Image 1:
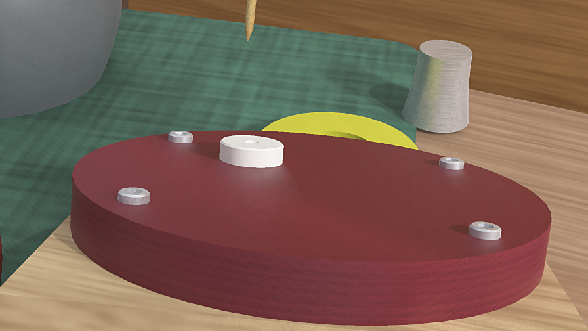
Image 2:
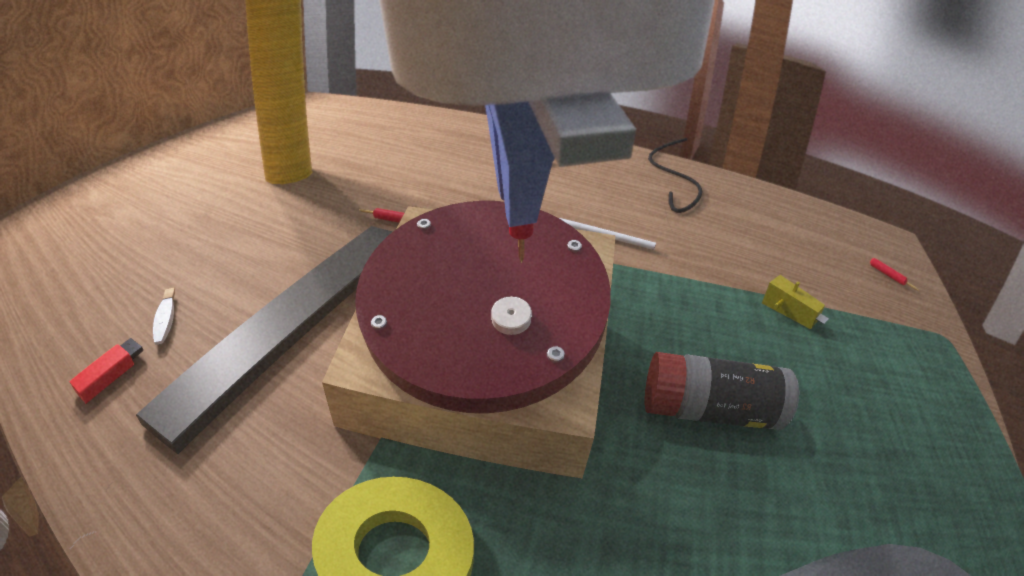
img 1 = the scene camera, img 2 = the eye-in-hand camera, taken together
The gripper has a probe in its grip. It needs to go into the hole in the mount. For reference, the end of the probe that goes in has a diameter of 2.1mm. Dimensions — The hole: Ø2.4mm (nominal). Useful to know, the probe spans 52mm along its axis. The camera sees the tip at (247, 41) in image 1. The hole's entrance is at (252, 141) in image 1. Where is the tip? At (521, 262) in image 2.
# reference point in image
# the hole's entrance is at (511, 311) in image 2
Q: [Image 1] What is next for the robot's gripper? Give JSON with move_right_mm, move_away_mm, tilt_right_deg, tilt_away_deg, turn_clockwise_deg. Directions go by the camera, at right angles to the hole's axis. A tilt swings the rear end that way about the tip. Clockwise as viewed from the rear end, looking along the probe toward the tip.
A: {"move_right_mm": 2.9, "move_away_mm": 3.0, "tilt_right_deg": -1, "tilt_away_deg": -2, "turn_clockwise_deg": 0}
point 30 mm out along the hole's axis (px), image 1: (262, 13)
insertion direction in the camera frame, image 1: [-0.09, 0.97, 0.23]
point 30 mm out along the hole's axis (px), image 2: (511, 255)
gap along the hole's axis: 23.8 mm
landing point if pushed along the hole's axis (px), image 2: (520, 306)
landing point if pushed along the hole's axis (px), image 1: (239, 143)
